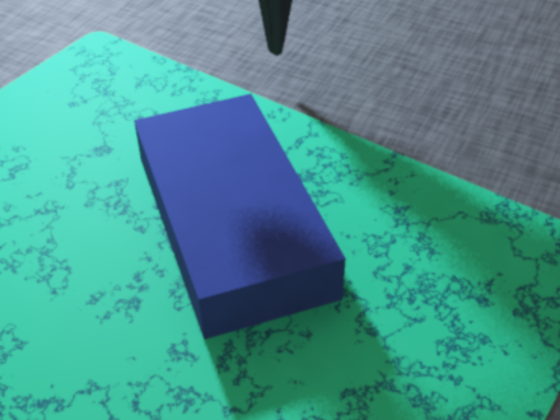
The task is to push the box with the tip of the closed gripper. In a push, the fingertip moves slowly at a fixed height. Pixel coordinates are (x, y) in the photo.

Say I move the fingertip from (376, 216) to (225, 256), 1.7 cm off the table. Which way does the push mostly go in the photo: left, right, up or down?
left

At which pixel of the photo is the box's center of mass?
(230, 203)

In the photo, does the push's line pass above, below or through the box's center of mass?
Below it

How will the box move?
It slides, and turns clockwise by about 30° (seen from above).
